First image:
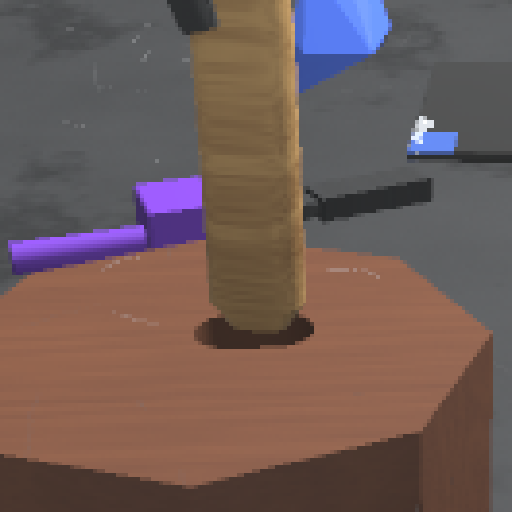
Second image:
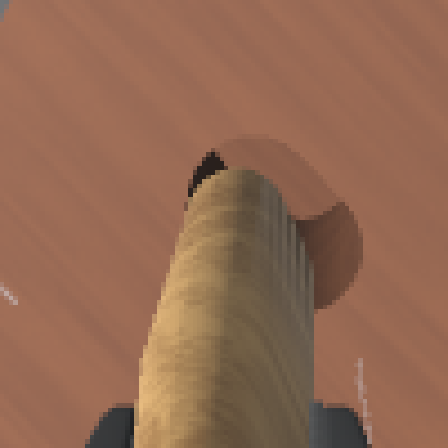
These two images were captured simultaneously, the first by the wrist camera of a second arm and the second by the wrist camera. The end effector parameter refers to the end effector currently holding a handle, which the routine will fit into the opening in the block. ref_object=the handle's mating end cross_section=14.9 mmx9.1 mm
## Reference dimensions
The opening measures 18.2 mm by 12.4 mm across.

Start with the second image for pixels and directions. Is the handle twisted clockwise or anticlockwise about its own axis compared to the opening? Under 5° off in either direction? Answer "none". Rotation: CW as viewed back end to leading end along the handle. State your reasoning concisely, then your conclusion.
Across its leading end, its midline runs from x=224, y=247 to x=278, y=224
Matched to the opening, that would run from x=230, y=256 to x=272, y=215
So it's rolled about 20° clockwise
So: clockwise
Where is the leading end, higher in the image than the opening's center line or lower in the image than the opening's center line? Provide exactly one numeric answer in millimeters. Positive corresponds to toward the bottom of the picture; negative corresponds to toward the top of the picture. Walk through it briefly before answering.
Leading end at x=251, y=236, opening at x=274, y=225
Gap along the axis ≈ 0.2 mm
Pushed straight in, it lands at x=251, y=235
Its miss has a component of 10.5 px toward the bottom of the picture
Scale that way ≈ 10.74 px/mm
Offset = 10.5 / 10.74 = 1.0 mm
So: 1.0
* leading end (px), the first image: x=259, y=323
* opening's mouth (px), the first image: x=253, y=330
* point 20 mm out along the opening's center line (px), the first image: x=246, y=204
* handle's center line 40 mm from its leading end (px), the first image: x=243, y=63
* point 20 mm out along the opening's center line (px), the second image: x=269, y=288
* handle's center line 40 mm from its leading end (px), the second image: x=230, y=389
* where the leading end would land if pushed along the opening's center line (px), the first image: x=259, y=324
